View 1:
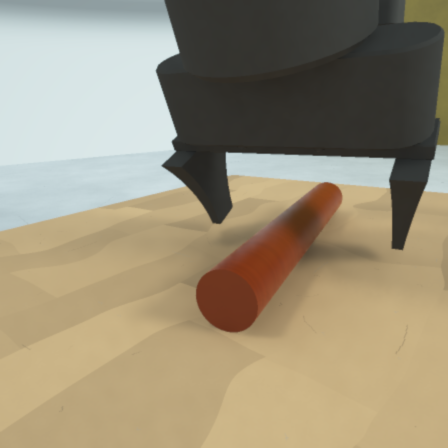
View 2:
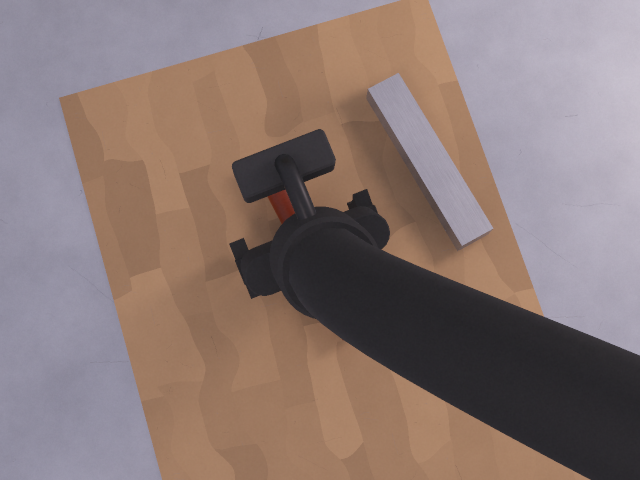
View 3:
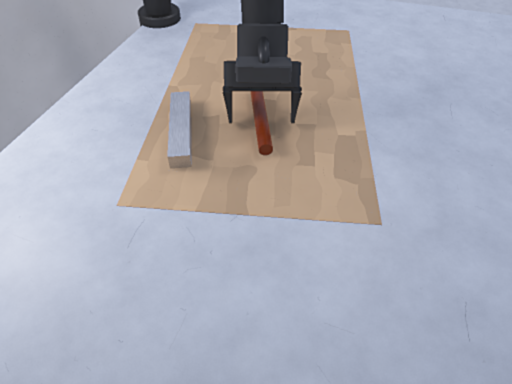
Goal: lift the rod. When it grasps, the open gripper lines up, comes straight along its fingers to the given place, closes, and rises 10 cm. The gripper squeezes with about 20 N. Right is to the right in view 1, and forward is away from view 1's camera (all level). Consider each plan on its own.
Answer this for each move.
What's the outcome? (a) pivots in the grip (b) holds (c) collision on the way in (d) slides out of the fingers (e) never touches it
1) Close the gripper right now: b
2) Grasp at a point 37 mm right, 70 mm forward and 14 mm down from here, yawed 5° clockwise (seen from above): c
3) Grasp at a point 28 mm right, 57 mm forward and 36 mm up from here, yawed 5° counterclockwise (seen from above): e
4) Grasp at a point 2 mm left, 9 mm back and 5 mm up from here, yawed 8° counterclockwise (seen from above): b
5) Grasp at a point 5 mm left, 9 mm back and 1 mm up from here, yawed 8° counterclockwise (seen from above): b
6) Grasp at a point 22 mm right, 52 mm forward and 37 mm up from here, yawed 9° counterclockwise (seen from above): e
